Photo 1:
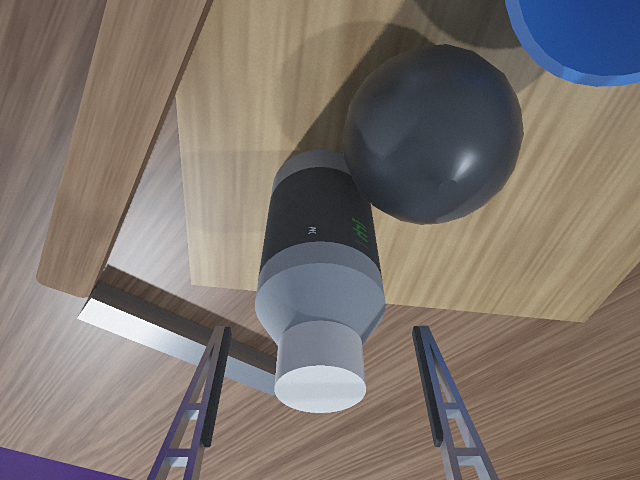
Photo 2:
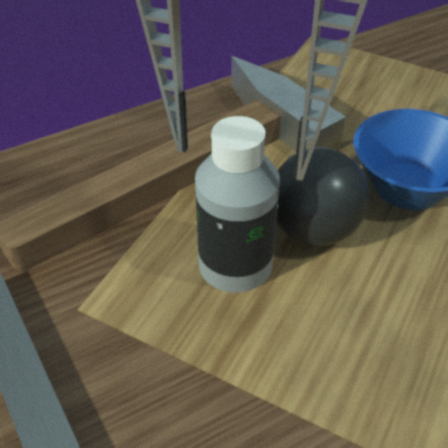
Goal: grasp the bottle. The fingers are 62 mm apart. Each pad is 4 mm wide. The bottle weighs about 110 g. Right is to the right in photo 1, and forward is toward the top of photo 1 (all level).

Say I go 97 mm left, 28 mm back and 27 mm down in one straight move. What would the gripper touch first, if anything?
The bottle
